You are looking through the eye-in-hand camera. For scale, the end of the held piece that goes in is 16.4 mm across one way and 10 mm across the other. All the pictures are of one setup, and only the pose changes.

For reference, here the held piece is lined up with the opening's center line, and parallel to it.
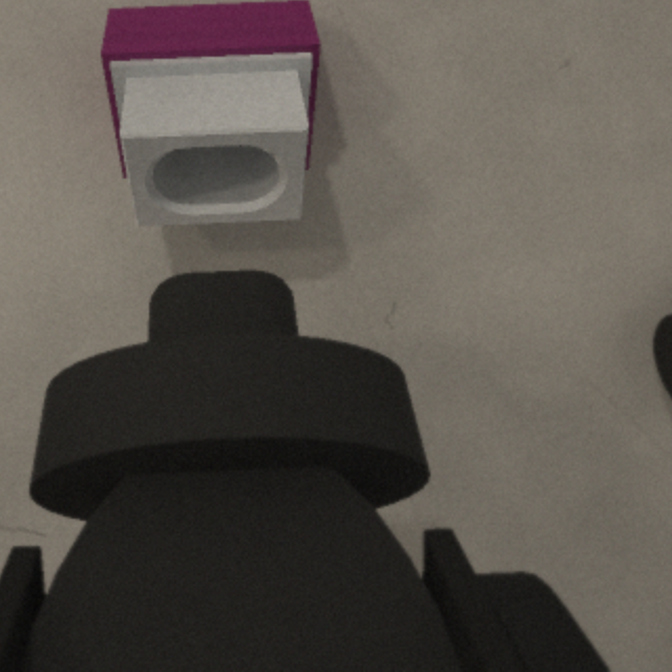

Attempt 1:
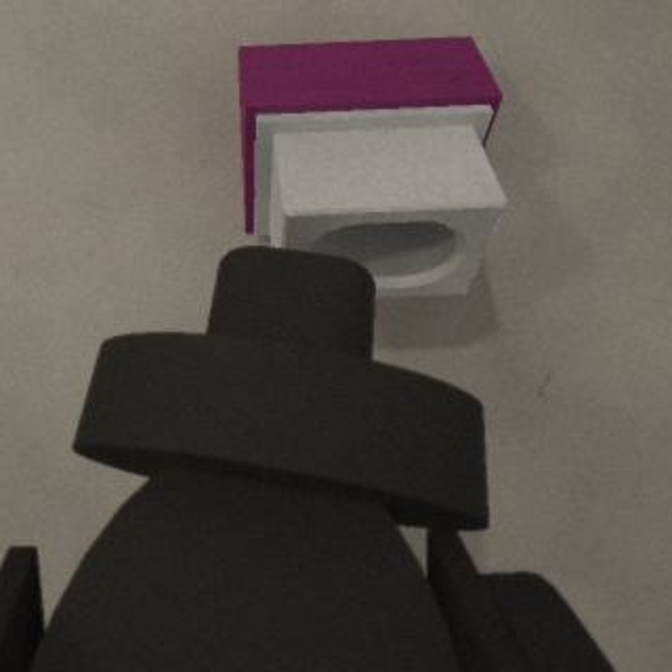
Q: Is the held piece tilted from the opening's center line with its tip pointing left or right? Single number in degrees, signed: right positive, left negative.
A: 14
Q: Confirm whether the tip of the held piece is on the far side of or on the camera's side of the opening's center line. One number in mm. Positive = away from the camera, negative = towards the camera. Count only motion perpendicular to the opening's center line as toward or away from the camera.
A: -7.6
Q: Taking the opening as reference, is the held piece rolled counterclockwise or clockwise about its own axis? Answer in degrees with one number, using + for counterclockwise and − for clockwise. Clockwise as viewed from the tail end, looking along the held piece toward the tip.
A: 0
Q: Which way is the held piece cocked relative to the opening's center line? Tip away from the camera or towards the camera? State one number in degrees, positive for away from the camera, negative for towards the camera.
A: -7
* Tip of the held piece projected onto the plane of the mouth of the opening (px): (291, 233)
